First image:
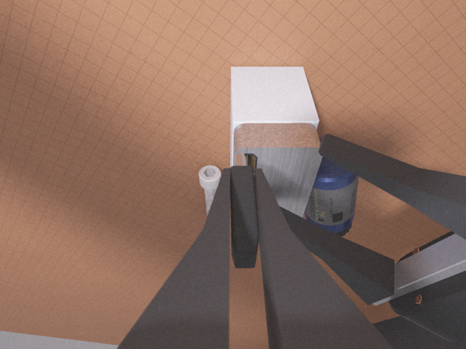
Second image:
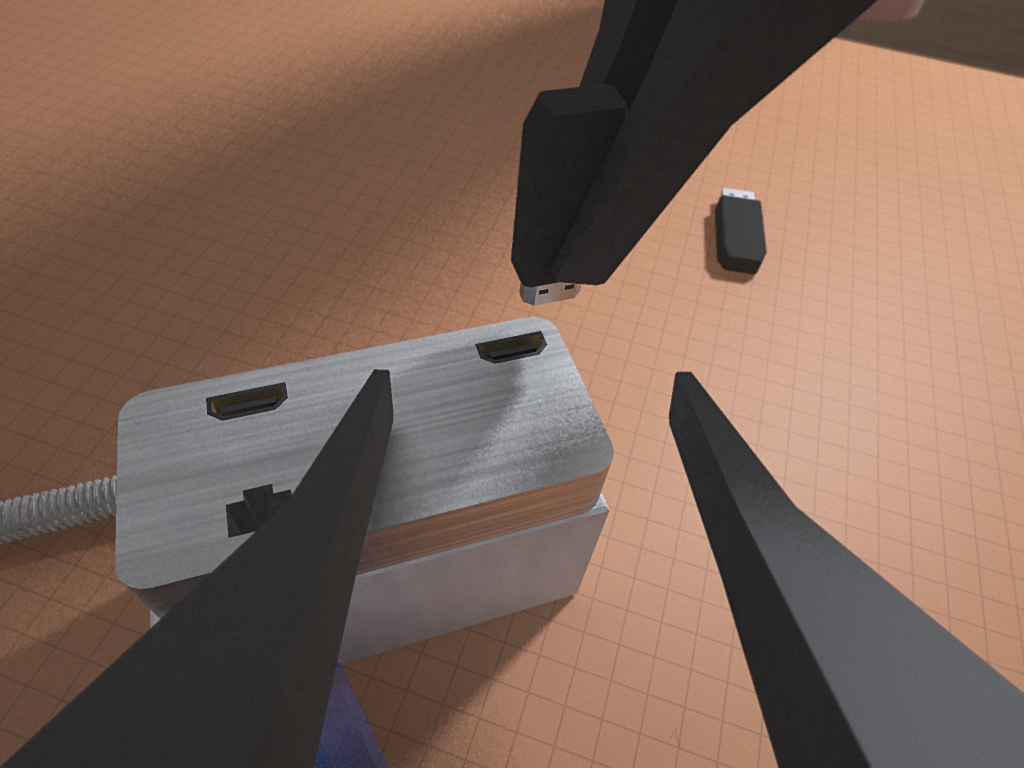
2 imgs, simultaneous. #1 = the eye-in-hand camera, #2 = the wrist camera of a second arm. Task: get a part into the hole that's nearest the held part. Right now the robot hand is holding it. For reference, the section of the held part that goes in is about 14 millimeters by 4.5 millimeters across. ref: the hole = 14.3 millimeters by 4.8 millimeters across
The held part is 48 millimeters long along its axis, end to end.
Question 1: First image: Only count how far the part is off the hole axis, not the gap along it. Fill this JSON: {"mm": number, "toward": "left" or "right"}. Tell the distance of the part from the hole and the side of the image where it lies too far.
{"mm": 4.9, "toward": "left"}

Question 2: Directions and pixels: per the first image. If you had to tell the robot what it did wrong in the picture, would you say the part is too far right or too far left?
I'd say it's too far left.

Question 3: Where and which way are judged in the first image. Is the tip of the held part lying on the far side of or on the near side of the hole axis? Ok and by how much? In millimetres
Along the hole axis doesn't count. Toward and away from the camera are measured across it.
near side, 10.9 mm

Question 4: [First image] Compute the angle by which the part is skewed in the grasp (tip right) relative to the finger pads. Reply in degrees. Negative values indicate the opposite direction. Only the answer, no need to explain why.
-1
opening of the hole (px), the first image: (250, 164)
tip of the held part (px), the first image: (240, 163)
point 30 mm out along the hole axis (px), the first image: (254, 213)
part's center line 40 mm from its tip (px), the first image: (244, 239)
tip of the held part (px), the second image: (551, 295)
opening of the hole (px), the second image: (512, 348)
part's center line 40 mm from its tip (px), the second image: (575, 142)
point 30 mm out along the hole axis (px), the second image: (523, 249)
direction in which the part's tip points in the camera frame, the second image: [-0.07, 0.60, 0.80]
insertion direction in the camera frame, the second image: [-0.07, 0.61, 0.79]
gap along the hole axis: 8.8 mm
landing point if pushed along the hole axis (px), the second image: (546, 321)
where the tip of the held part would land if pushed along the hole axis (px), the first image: (239, 150)
